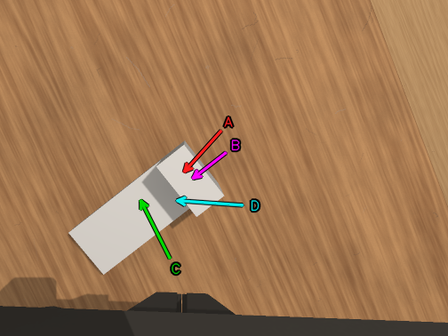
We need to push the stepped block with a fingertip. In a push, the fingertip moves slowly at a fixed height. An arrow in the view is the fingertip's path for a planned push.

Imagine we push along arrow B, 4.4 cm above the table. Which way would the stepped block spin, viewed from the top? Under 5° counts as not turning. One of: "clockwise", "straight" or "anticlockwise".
straight
